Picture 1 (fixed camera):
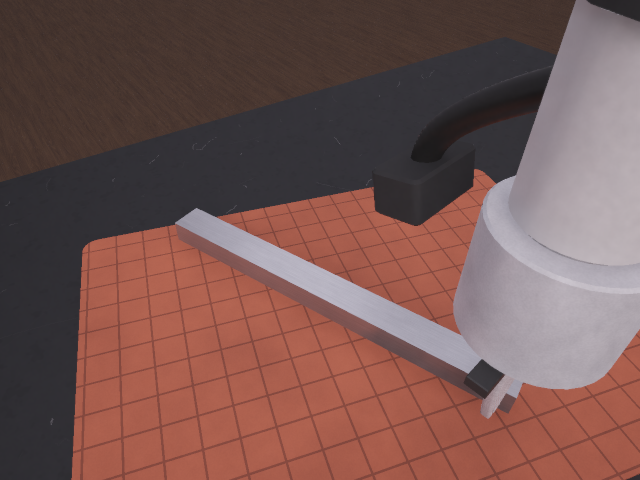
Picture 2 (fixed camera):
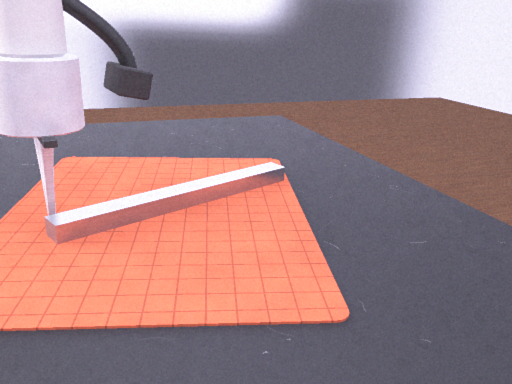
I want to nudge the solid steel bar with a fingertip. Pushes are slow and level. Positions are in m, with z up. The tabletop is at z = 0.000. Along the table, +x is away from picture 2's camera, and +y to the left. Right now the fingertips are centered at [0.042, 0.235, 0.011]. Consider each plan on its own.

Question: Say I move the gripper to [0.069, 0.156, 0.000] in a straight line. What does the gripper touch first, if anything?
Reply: The solid steel bar

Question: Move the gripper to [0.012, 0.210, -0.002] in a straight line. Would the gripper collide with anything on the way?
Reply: Yes

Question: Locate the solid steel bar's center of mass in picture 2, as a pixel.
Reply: [184, 195]

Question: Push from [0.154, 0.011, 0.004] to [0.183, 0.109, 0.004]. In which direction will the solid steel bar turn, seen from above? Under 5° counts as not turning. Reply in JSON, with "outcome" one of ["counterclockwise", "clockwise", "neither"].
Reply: {"outcome": "counterclockwise"}

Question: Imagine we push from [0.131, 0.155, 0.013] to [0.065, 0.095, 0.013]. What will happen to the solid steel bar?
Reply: It slides, and turns counterclockwise by about 25° (seen from above).

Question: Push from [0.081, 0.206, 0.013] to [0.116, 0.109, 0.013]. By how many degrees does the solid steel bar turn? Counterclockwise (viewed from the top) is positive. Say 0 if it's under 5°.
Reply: 0

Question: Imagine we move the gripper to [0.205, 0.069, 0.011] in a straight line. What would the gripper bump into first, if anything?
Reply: Nothing

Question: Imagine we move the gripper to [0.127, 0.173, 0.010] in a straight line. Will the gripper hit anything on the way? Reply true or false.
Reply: false

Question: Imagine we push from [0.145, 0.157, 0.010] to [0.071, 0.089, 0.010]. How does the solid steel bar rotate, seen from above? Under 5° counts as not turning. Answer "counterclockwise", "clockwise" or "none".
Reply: clockwise
